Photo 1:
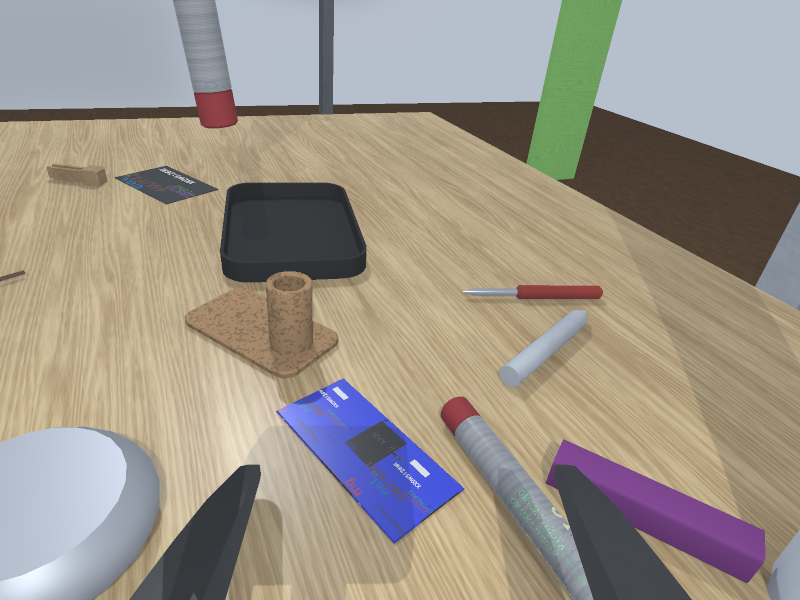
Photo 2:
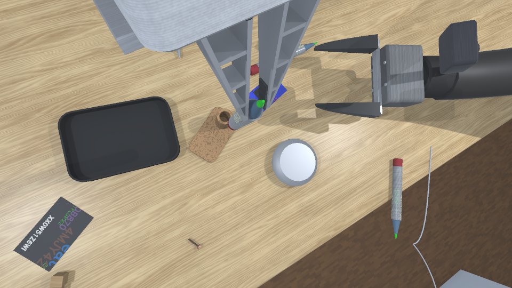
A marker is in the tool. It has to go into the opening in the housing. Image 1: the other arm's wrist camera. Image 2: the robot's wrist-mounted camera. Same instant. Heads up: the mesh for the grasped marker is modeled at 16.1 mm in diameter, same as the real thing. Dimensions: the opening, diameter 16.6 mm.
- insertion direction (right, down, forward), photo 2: [-0.22, 0.12, 0.97]
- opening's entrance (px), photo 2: [225, 116]
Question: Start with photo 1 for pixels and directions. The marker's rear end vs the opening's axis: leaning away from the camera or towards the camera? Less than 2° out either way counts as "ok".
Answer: away
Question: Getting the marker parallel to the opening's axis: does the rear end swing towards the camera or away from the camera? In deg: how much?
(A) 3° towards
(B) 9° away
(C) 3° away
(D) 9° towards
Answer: A
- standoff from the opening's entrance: 81.2 mm
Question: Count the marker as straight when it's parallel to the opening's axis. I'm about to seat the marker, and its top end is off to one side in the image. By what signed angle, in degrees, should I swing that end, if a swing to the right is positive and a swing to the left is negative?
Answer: 6°
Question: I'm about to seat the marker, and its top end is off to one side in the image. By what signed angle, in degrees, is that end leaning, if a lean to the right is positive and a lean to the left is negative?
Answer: -6°
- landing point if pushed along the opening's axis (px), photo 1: [235, 280]
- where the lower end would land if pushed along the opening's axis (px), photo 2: [226, 134]
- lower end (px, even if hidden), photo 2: [234, 123]
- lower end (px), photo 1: [220, 124]
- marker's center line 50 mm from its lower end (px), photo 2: [240, 119]
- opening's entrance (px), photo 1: [289, 282]
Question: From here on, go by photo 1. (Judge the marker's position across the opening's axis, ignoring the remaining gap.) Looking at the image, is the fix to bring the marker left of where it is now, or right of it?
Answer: The fix is to bring it right.
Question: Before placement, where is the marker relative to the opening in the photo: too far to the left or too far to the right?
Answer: It's too far to the left.
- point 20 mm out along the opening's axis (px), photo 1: [287, 249]
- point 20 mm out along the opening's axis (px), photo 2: [226, 113]
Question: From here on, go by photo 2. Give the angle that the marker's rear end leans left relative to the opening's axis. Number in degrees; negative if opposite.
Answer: 1
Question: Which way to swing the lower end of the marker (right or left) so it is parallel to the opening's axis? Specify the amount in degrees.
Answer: left, 1°
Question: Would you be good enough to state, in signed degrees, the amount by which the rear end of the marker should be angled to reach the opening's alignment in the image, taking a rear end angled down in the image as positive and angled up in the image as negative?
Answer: -7°
